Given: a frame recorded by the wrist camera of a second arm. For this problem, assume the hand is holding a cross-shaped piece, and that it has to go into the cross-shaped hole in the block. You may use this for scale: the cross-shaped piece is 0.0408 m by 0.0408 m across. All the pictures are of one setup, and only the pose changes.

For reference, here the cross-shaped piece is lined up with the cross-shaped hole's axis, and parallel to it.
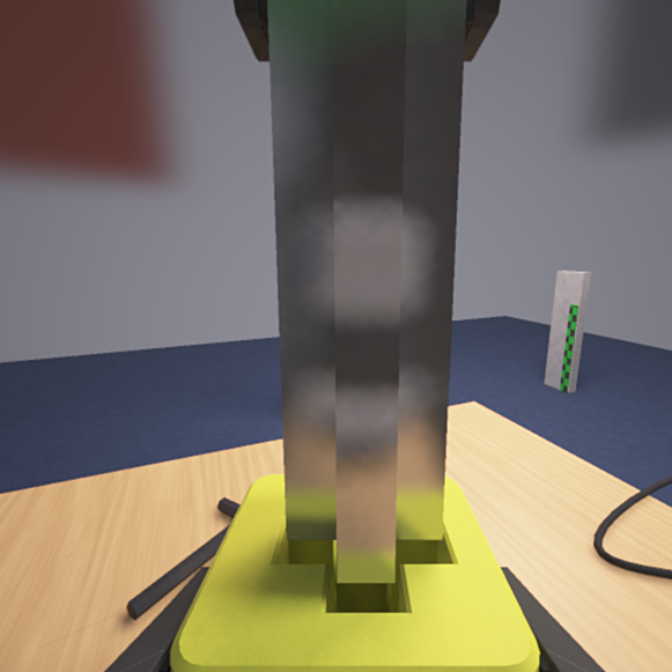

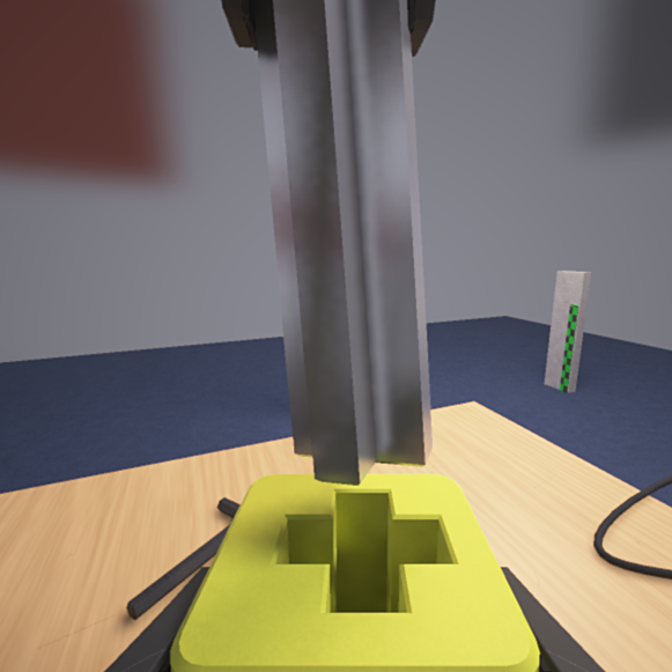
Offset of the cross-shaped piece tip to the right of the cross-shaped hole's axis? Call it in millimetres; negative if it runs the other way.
0

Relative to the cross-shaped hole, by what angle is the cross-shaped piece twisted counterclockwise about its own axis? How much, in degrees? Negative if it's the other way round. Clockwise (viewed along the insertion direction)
-20

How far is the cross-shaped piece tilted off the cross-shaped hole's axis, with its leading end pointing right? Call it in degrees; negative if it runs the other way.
4

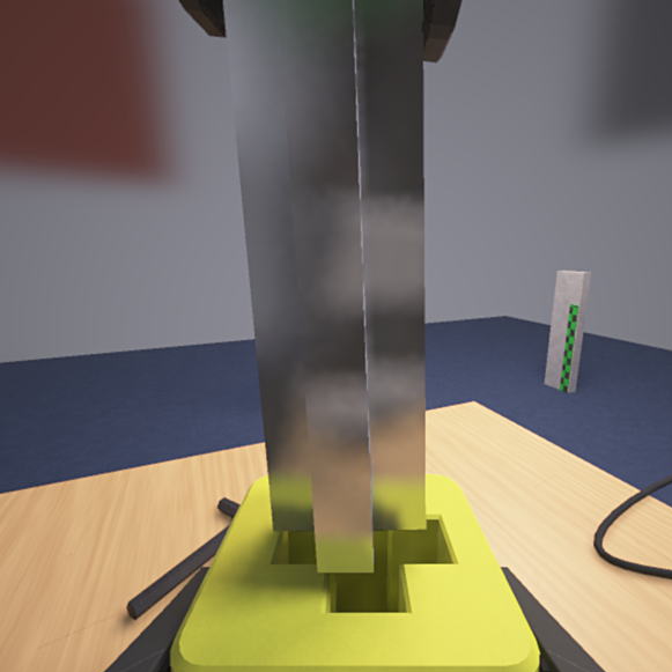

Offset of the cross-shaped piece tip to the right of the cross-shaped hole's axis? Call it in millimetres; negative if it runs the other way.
-4

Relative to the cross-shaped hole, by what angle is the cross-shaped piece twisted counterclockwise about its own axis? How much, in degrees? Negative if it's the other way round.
-2

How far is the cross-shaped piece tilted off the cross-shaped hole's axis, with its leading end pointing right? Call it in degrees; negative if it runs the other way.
2

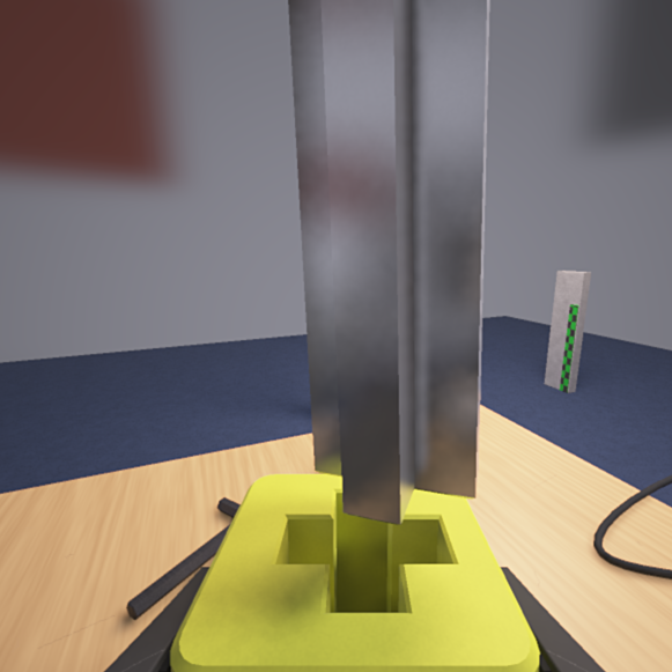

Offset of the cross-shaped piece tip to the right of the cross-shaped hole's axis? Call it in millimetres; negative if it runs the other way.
8

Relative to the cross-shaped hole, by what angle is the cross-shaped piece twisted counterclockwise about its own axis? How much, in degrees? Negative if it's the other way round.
-21

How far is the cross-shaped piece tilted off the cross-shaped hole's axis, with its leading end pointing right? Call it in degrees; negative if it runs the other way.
2

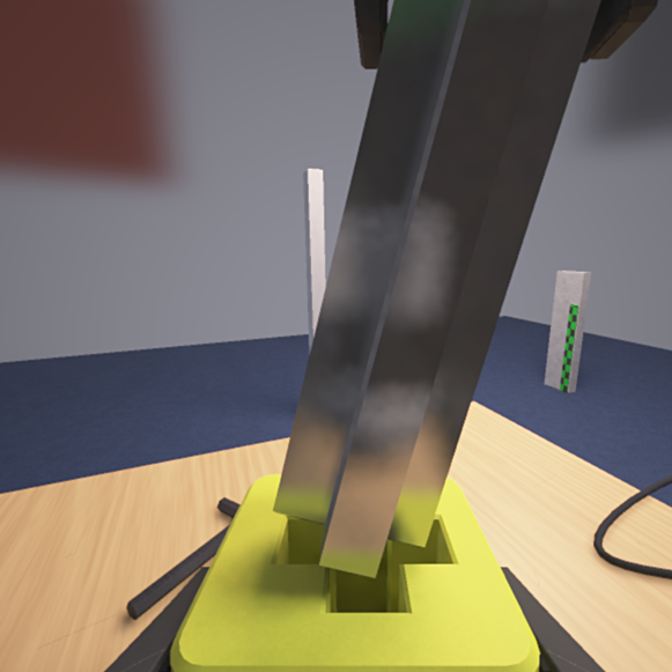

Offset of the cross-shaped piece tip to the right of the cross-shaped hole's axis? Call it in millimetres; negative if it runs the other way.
-4

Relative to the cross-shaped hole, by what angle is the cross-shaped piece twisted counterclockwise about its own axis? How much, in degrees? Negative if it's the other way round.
-1

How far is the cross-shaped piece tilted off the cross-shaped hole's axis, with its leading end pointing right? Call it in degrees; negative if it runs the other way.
-14

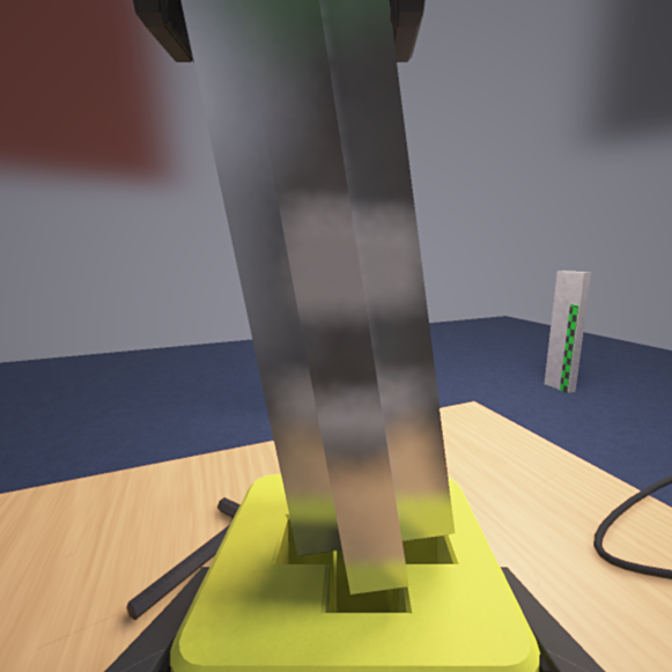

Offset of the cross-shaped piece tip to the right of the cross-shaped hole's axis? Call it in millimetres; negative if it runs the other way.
3

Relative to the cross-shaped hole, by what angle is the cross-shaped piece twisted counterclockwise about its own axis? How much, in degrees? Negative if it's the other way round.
0

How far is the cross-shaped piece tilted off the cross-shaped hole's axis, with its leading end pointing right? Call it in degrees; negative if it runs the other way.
9

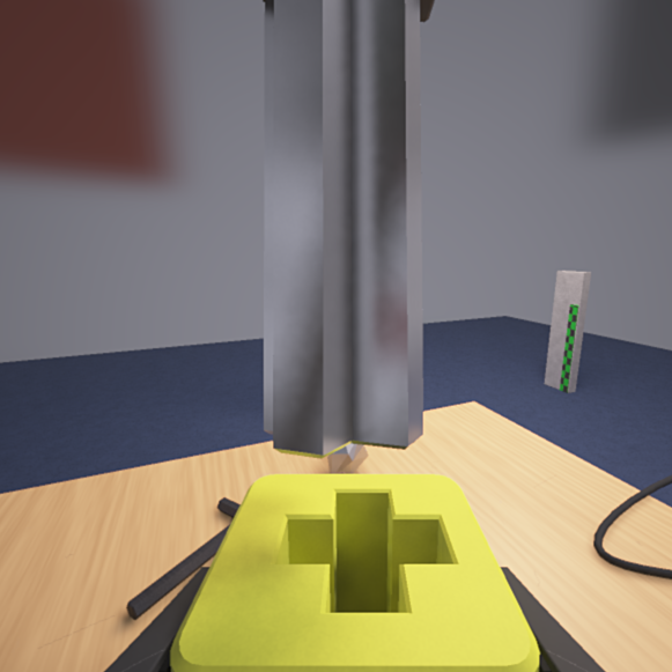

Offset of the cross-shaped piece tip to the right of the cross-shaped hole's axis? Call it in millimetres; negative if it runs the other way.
-6

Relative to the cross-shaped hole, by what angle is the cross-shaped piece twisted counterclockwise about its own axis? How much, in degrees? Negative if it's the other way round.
-25

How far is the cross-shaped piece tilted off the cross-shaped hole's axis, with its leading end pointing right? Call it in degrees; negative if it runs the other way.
0

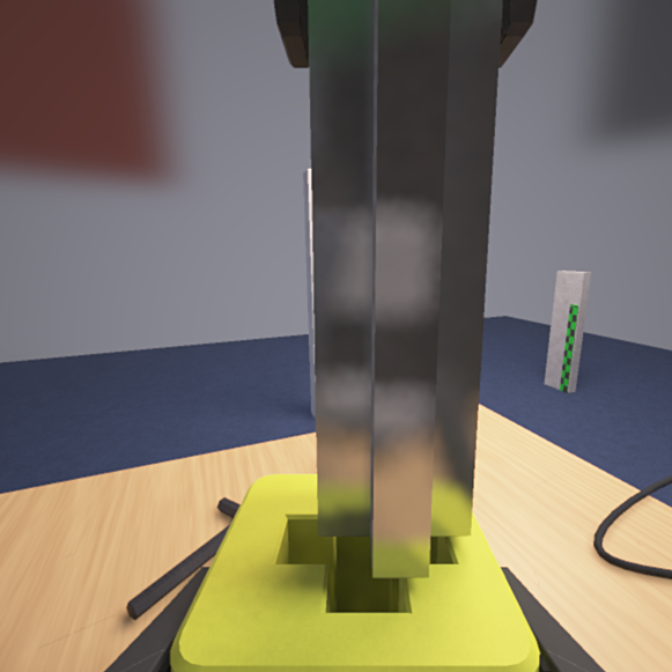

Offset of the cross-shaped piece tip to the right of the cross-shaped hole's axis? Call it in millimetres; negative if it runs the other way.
8

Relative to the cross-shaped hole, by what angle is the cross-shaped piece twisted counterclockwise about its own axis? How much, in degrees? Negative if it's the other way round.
0

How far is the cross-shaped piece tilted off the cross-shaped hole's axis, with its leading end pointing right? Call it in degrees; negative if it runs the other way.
0
